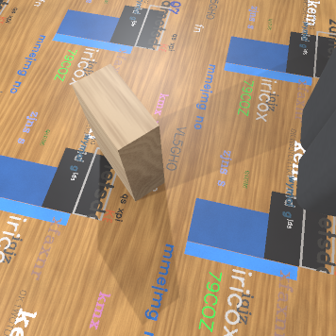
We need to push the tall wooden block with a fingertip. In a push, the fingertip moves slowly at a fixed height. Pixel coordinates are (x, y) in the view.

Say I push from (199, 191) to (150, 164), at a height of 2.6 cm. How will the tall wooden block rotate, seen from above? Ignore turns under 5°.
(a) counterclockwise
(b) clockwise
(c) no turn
c
